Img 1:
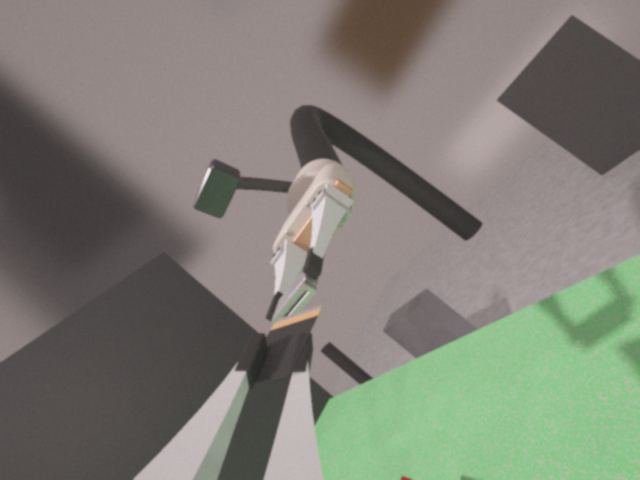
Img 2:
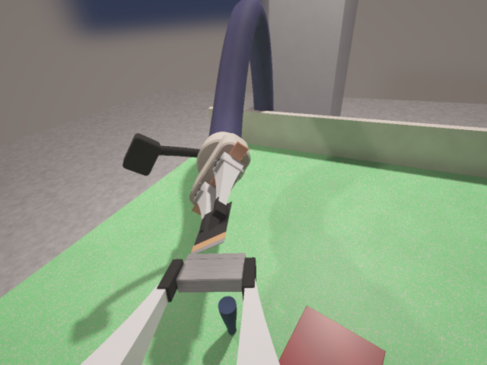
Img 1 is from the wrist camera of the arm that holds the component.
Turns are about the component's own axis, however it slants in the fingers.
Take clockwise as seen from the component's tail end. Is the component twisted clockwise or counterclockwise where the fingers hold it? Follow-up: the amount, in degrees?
24° counterclockwise
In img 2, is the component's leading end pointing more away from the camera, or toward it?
toward
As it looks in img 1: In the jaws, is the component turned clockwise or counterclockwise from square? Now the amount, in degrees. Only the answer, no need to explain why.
24° counterclockwise
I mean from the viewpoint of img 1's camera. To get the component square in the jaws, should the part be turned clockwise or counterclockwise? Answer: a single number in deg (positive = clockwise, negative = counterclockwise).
24
